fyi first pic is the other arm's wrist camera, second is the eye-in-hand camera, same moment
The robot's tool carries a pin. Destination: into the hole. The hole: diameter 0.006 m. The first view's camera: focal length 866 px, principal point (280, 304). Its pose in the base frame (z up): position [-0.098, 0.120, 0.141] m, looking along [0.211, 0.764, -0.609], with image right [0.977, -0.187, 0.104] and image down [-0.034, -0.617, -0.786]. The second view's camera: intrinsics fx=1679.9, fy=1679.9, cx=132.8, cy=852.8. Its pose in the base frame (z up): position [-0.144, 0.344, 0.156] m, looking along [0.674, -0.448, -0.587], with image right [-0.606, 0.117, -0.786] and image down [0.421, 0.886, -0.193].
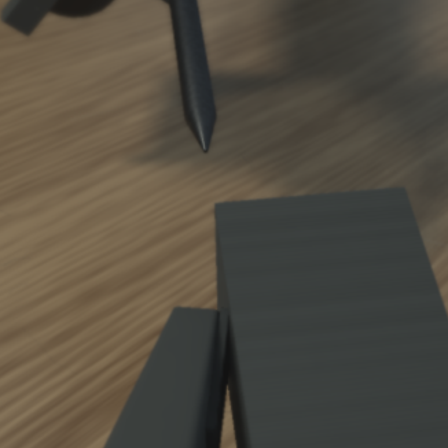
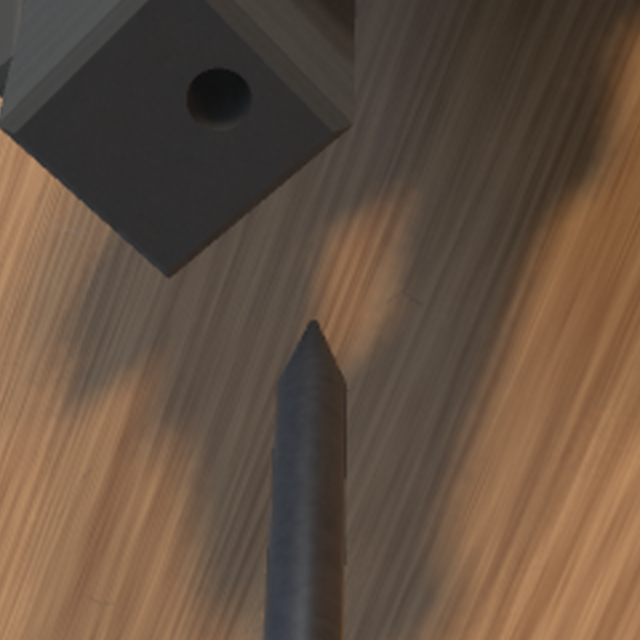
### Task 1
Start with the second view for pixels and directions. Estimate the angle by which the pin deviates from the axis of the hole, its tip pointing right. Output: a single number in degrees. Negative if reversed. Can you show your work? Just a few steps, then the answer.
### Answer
Tip at (313, 324)
30 mm back along its center line: (304, 588)
If it were straight, that would be at (304, 588)
The difference has a component of 0.0 px left
At about 14.12 px/mm, that's 0.0 / 14.12 = 0.0 mm
Its back end leans asin(0.0 / 30) = 0° that way
So: 0

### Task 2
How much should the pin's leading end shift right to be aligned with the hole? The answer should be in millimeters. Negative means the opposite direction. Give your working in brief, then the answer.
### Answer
Tip at (313, 324), hole at (219, 99)
Gap along the axis ≈ 29.3 mm
Pushed straight in, it lands at (320, 123)
Its miss has a component of 103.0 px right
Scale that way ≈ 10.97 px/mm
Offset = 103.0 / 10.97 = 9.4 mm
So: -9.4

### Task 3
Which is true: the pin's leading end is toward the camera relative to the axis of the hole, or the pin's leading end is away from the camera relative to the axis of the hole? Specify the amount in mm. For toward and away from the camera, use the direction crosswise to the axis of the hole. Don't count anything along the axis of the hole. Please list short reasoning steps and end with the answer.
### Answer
The second view: tip at (313, 324), hole at (219, 99)
The first view: tip at (205, 151), hole at (264, 252)
Let g be the gap along the axis, d the offset away from the second view's camera, and s the offset to the right in the second view
s ≈ 9.4 mm
In the second view it looks 15.9 mm out along the axis: 0.5 g + 0.86 d - 0.05 s = 15.9
In the first view it looks 18.0 mm out along the axis: 0.77 g - 0.5 d - 0.39 s = 18.0
Solving: g = 29.4 mm, d = 1.9 mm
So: 1.9 mm away
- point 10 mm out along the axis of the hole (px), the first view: (254, 200)
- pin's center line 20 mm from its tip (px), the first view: (194, 73)
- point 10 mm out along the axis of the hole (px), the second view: (212, 162)
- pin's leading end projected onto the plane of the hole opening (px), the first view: (227, 292)

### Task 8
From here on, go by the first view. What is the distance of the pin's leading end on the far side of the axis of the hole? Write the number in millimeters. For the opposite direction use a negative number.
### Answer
7.4

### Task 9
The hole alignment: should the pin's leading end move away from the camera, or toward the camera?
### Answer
toward
